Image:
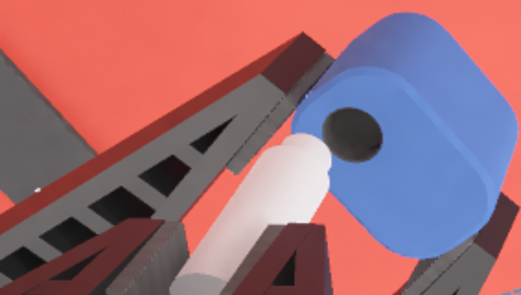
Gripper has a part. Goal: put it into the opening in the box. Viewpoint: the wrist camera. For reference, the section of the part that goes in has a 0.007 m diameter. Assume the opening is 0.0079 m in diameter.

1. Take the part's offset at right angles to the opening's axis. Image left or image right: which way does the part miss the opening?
Image left

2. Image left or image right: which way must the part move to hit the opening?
Image right

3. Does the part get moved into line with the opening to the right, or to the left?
right

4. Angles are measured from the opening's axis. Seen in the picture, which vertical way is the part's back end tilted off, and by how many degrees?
Down, 11°

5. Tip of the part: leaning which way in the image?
Right

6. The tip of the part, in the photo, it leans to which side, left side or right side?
right
